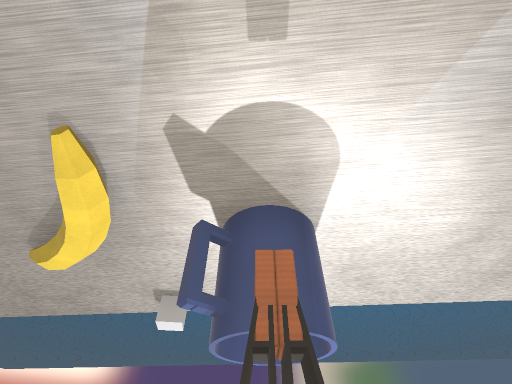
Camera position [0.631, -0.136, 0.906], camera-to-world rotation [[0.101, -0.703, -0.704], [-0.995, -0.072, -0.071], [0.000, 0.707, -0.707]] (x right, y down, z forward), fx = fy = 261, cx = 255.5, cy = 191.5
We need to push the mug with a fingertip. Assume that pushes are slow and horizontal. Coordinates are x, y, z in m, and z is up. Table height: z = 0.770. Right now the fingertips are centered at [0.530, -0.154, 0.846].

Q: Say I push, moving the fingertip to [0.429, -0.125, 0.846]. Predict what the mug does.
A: It slides, and turns counterclockwise by about 35° (seen from above).

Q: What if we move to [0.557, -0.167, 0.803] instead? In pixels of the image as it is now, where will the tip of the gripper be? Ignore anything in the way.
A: [303, 155]
